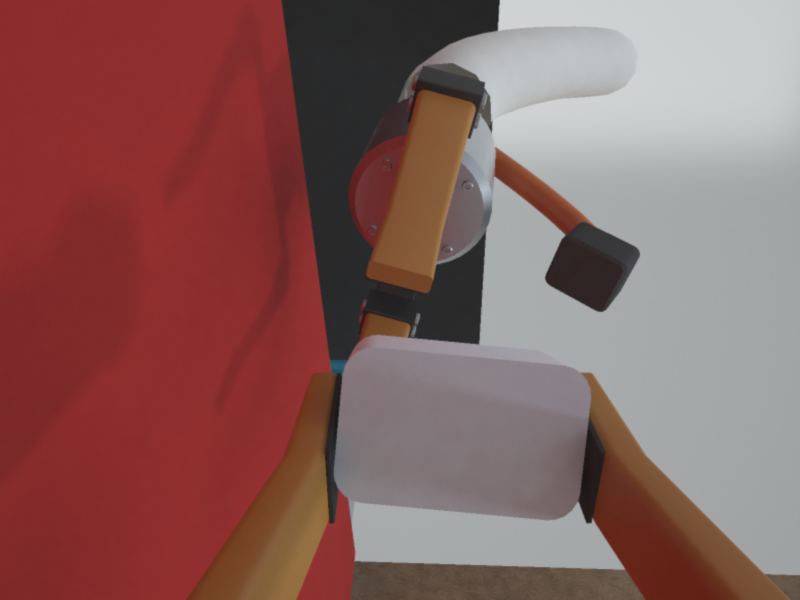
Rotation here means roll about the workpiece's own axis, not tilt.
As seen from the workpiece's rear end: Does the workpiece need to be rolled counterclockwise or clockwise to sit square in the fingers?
counterclockwise
